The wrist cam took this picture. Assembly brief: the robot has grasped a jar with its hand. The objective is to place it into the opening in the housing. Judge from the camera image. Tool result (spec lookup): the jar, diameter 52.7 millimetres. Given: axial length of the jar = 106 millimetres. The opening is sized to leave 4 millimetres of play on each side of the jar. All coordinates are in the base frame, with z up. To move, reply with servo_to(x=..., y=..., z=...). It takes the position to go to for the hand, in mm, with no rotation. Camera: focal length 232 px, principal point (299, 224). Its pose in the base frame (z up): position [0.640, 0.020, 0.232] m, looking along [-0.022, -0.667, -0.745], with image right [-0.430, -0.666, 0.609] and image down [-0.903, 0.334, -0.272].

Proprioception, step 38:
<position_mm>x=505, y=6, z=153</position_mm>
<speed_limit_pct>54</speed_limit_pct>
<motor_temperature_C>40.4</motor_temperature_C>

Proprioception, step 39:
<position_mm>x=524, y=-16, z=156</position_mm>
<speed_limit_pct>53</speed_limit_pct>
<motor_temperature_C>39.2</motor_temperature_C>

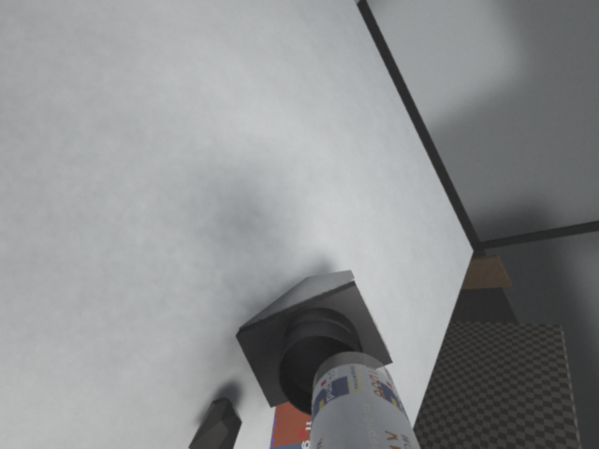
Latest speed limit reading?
53%
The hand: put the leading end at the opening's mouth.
servo_to(x=532, y=-10, z=135)
